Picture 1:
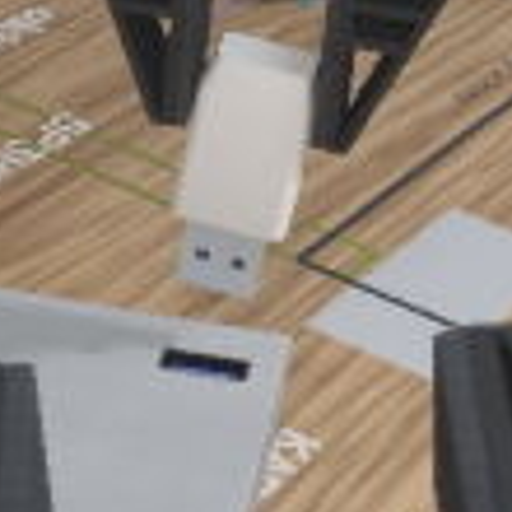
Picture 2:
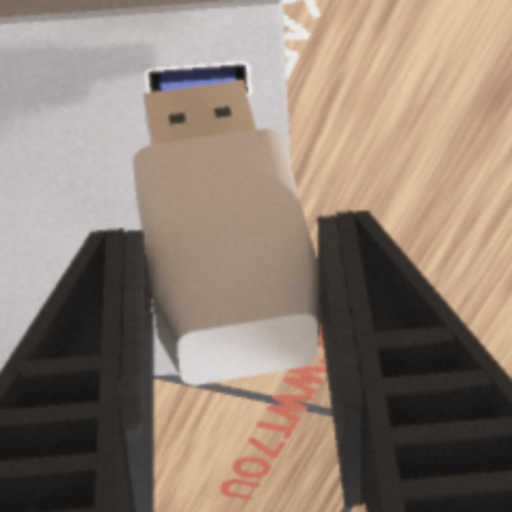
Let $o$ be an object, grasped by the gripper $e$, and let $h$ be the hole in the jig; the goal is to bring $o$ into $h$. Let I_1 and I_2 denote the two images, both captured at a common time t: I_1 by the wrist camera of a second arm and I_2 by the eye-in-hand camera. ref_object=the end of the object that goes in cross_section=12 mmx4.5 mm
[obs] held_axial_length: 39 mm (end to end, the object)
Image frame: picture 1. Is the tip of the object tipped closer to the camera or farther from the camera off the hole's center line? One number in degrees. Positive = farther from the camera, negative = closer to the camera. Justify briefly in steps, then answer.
If it were straight, the object would be seen about 58° from end-on
It's seen about 55° from end-on
Its tail end leans 58 - 55 = 3° closer to the camera, so its tip points farther from the camera
Answer: 3
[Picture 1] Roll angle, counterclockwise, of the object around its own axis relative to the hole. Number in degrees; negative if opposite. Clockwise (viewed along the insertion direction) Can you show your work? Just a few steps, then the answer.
Across its tip, its midline runs from (175, 271) to (255, 292)
Matched to the hole, that would run from (175, 272) to (255, 292)
So it's rolled about 1° clockwise
Answer: -1
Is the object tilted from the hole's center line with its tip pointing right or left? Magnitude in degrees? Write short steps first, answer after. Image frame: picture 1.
Tip at (215, 282)
30 mm back along its center line: (256, 110)
If it were straight, that would be at (234, 102)
The difference has a component of 22.4 px right
At about 7.1 px/mm, that's 22.4 / 7.1 = 3.2 mm
Its tail end leans asin(3.2 / 30) = 6° that way, so its tip points left
Answer: 6° left
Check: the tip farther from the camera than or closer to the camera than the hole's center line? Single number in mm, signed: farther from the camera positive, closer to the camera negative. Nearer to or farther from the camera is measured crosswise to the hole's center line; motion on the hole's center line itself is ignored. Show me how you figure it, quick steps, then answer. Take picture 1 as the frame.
Picture 1: tip at (215, 282), hole at (204, 364)
Picture 2: tip at (194, 100), hole at (198, 83)
Let g be the gap along the axis, d the offset away from picture 1's camera, and s the offset to the right in picture 1
s ≈ 0.3 mm
In picture 1 it looks 12.1 mm out along the axis: 0.83 g + 0.56 d = 12.1
In picture 2 it looks 2.0 mm out along the axis: 0.6 g - 0.79 d - 0.12 s = 2.0
Solving: g = 10.8 mm, d = 5.6 mm
Answer: 5.6
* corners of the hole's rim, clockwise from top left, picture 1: (166, 348), (249, 362), (244, 381), (159, 367)
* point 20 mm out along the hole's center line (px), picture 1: (216, 248)
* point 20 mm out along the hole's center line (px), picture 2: (202, 186)
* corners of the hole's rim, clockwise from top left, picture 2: (147, 70), (246, 63), (248, 94), (151, 102)
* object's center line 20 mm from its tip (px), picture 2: (219, 214)
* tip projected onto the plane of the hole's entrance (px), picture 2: (192, 47)
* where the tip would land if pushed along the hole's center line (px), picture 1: (208, 343)
